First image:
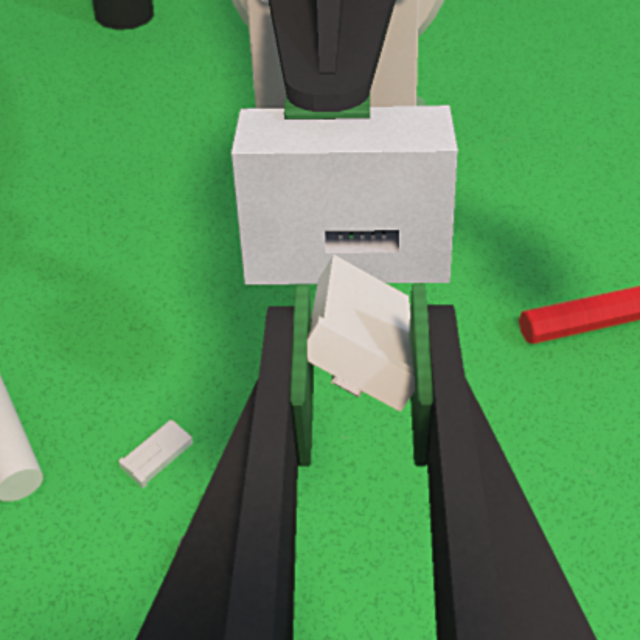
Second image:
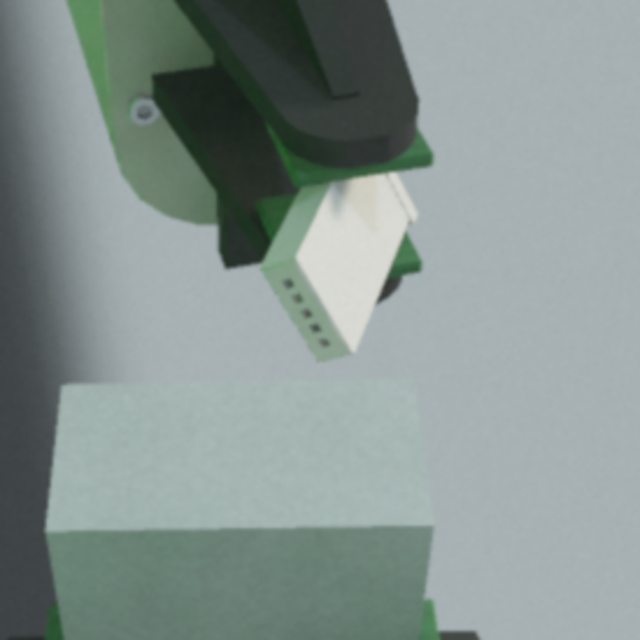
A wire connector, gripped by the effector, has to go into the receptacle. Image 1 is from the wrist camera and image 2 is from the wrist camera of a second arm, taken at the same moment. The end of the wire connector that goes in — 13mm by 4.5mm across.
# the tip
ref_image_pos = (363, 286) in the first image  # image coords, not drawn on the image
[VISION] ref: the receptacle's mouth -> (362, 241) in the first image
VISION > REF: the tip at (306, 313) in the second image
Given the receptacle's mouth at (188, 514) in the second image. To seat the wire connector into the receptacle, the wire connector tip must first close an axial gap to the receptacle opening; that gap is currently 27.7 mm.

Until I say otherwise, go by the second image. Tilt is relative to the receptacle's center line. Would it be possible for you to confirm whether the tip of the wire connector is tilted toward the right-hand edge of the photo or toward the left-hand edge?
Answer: It is tilted toward the left-hand edge.
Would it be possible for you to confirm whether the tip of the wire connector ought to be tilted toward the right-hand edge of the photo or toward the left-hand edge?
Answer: It ought to be tilted toward the right-hand edge.
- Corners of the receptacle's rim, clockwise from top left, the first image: (324, 230), (399, 230), (399, 252), (325, 253)
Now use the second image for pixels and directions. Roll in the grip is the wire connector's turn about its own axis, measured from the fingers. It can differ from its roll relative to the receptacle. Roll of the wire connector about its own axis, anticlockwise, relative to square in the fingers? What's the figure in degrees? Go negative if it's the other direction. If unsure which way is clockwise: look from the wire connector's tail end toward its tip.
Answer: -31
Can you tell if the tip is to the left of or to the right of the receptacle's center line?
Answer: Right
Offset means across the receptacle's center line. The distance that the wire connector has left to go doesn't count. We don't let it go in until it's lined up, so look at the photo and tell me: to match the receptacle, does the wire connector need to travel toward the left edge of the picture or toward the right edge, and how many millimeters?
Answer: Toward the left edge, 12.0 mm
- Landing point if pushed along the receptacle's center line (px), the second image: (320, 512)
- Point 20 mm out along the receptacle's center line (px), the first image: (363, 313)
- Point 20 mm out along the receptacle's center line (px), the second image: (190, 365)
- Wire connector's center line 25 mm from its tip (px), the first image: (360, 357)
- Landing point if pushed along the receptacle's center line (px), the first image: (361, 186)
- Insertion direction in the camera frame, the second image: [0.00, 0.72, -0.69]
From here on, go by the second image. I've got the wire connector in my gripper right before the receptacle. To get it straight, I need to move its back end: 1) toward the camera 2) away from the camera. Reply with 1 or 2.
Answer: 1
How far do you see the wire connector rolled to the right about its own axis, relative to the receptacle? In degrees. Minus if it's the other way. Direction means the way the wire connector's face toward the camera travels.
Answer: -31
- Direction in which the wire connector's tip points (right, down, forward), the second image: [-0.32, 0.67, -0.67]
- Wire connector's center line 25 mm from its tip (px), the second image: (366, 184)
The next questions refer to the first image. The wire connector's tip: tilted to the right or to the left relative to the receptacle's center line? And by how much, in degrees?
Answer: Right, 1°
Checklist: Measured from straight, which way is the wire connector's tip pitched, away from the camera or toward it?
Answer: The tip is pitched 19° away from the camera.
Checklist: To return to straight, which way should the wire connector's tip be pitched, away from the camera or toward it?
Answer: The tip should be pitched 19° toward the camera.
